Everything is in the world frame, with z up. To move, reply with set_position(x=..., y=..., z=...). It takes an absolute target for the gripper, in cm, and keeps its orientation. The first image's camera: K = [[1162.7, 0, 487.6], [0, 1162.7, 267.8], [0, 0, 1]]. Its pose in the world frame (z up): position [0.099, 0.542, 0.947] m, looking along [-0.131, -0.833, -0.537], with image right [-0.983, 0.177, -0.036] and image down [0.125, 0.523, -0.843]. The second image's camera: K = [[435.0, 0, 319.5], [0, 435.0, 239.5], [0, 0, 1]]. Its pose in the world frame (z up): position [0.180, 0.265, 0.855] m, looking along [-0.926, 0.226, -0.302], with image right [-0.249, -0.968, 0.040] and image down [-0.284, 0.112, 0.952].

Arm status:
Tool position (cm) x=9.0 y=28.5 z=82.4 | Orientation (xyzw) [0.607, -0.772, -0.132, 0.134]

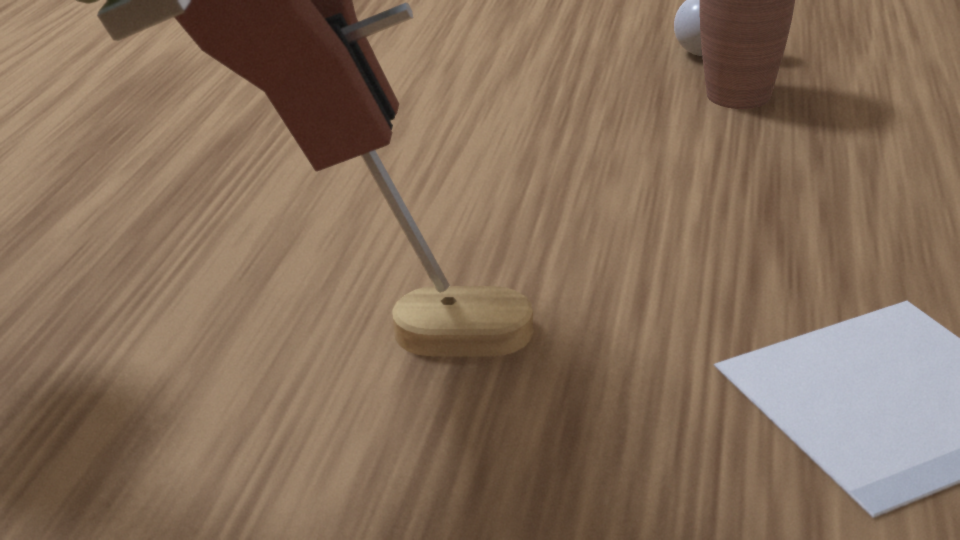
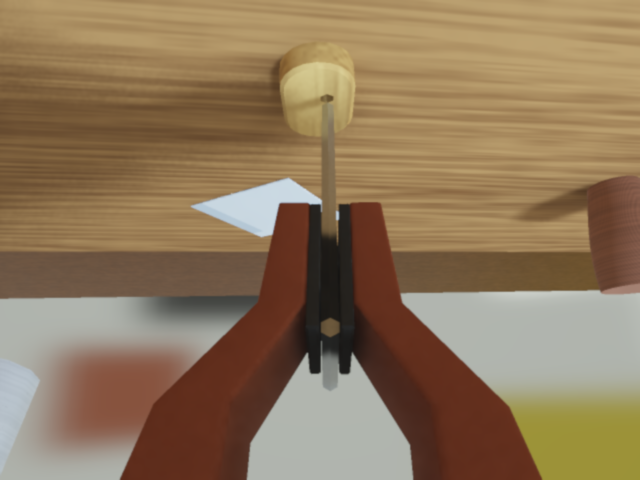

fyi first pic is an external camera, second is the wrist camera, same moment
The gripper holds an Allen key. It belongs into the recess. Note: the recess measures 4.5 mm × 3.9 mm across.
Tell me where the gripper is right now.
x=9.0 y=28.5 z=82.4

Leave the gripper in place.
set_position(x=9.0, y=28.5, z=82.4)

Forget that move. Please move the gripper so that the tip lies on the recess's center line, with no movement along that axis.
set_position(x=8.9, y=28.5, z=82.4)

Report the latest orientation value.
[0.607, -0.772, -0.132, 0.134]
